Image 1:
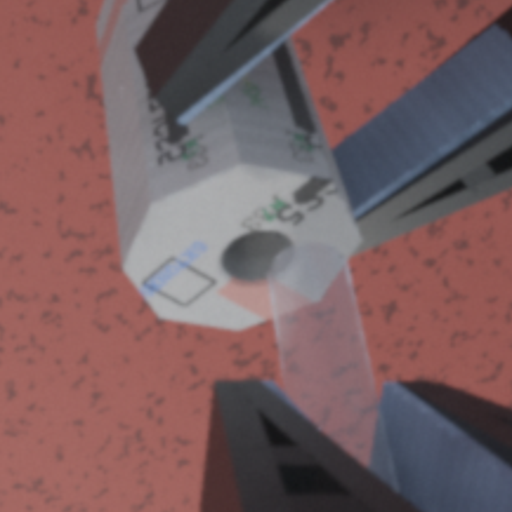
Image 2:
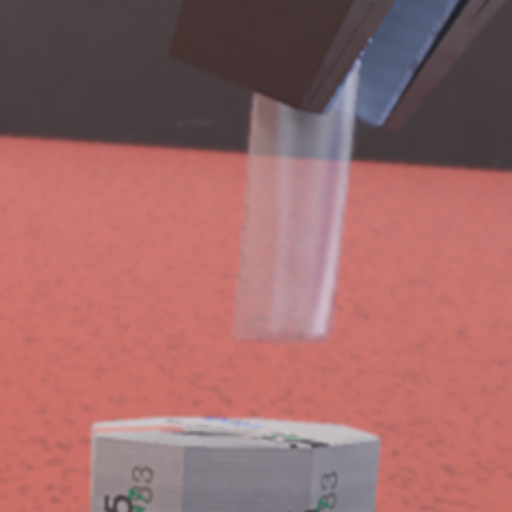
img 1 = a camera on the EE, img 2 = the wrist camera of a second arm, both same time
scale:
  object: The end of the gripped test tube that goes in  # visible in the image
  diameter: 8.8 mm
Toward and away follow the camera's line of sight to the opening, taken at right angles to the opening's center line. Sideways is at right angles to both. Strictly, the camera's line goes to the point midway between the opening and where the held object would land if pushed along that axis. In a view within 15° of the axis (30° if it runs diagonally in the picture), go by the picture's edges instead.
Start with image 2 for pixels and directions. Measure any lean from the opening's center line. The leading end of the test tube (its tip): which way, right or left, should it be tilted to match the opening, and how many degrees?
Right, 2°

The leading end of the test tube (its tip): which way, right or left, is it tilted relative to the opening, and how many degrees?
Left, 2°

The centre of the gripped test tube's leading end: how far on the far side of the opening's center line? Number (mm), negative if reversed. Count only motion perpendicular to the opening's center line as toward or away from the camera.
-5.2

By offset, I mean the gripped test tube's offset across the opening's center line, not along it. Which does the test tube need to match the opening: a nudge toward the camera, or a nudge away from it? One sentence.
It needs a nudge away from the camera.

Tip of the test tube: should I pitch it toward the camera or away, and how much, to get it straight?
Away, 4°

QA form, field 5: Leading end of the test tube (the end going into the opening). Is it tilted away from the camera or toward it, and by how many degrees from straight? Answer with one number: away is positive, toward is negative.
-4°

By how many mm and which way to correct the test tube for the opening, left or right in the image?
6.4 mm left

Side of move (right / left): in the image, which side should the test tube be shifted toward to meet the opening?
Left
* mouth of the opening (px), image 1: x=258, y=259
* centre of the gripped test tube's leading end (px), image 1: x=306, y=267
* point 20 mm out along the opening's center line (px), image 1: x=286, y=376
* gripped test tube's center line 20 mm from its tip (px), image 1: x=331, y=399
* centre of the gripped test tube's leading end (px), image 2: x=280, y=342
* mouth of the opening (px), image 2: x=207, y=431
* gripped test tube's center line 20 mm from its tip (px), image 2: x=300, y=135
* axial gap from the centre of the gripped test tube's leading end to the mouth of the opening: 9.7 mm
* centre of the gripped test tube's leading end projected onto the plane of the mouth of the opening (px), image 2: x=274, y=438
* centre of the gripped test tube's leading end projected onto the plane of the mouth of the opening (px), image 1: x=291, y=212
